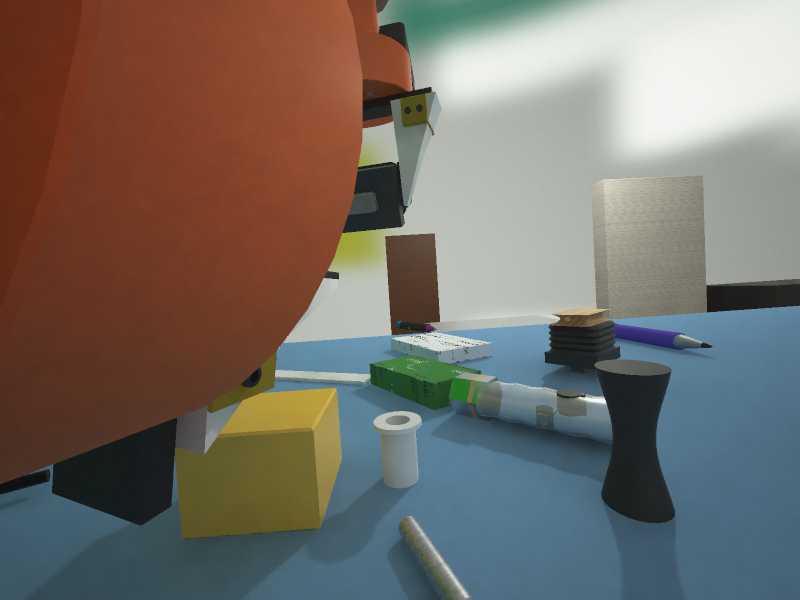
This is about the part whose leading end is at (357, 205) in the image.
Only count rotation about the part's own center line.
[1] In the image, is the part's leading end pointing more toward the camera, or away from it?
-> Toward

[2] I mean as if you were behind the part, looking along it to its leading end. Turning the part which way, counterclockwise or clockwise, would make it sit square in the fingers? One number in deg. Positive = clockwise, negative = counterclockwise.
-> 0

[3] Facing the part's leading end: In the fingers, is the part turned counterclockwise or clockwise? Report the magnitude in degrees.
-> 0°
